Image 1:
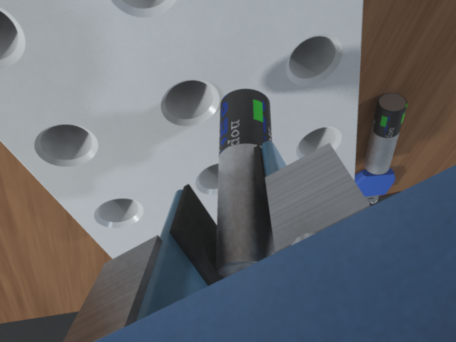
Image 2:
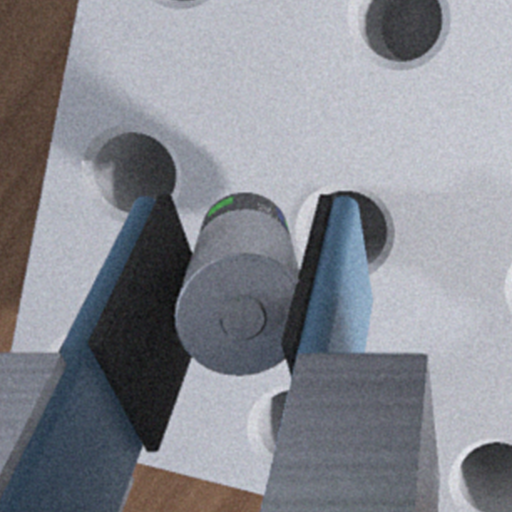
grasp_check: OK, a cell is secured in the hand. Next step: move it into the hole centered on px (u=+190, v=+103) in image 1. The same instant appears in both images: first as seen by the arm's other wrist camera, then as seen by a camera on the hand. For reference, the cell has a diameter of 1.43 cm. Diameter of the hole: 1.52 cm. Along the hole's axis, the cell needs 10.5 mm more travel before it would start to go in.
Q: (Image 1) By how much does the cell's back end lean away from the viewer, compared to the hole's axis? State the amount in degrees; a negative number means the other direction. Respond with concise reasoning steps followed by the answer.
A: If it were straight, the cell would be seen about 44° from end-on
It's seen about 49° from end-on
Its back end leans 49 - 44 = 5° away from the viewer, so its leading end points toward the viewer
Answer: 5
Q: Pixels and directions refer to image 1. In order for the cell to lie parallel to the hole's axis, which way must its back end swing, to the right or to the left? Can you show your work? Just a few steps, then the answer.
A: Leading end at [245, 105]
30 mm back along its center line: [246, 196]
If it were straight, that would be at [279, 184]
The difference has a component of 35.3 px to the left
At about 4.06 px/mm, that's 35.3 / 4.06 = 8.7 mm
Its back end leans asin(8.7 / 30) = 17° that way, so its leading end points to the right
Answer: right
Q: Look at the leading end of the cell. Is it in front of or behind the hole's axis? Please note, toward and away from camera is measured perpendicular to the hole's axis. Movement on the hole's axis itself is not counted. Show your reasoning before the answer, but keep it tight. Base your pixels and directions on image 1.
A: Image 1: leading end at [245, 105], hole at [190, 103]
Image 2: leading end at [245, 233], hole at [344, 232]
Let g be the gap along the axis, d the offset away from image 1's camera, and s the offset to the right in image 1
s ≈ 15.0 mm
In image 1 it looks 4.9 mm out along the axis: 0.66 g + 0.75 d - 0.06 s = 4.9
In image 2 it looks 11.8 mm out along the axis: 0.27 g - 0.81 d + 0.51 s = 11.8
Solving: g = 10.6 mm, d = -1.6 mm
Answer: in front
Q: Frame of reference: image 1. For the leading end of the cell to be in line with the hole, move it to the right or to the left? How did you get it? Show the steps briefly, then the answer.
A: Leading end at [245, 105], hole at [190, 103]
Gap along the axis ≈ 10.5 mm
Pushed straight in, it lands at [235, 82]
Its miss has a component of 49.3 px to the right
Scale that way ≈ 3.29 px/mm
Offset = 49.3 / 3.29 = 15.0 mm
Answer: left
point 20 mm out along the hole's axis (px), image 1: [205, 150]
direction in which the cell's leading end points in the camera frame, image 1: [0.01, -0.85, 0.53]
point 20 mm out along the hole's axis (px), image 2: [320, 256]
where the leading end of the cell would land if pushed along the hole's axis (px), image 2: [263, 222]
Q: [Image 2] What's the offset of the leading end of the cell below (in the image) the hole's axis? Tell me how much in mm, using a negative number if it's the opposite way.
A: -1.9
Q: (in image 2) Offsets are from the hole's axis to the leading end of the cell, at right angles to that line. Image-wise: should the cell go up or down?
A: Down
